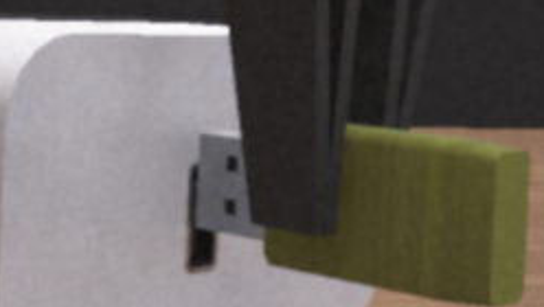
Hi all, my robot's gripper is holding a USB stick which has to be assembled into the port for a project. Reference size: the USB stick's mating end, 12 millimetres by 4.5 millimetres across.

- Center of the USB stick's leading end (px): (208, 178)
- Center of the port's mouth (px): (203, 217)
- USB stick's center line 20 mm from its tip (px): (337, 199)
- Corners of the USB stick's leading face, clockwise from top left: (198, 131), (223, 130), (218, 225), (194, 228)
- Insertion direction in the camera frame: [-0.73, -0.05, 0.68]
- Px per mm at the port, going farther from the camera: 4.9
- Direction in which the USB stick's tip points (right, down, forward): [-0.69, -0.05, 0.72]
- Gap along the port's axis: 2 mm
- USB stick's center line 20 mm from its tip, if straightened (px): (342, 199)
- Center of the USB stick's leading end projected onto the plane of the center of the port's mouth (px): (199, 177)
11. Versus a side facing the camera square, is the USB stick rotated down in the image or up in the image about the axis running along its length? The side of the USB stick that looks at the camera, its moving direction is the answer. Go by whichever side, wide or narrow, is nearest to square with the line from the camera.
Down
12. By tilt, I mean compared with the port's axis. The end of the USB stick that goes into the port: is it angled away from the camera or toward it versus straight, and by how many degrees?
Away from the camera, 3°
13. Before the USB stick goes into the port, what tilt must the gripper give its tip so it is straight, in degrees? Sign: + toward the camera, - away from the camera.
+3°
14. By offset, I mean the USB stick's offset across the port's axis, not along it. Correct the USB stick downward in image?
Yes
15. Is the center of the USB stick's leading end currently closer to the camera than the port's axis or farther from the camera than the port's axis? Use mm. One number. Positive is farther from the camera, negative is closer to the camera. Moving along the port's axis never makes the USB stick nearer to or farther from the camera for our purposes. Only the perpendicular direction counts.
-2
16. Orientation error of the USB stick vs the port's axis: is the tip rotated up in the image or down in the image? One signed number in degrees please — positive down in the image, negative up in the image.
-1
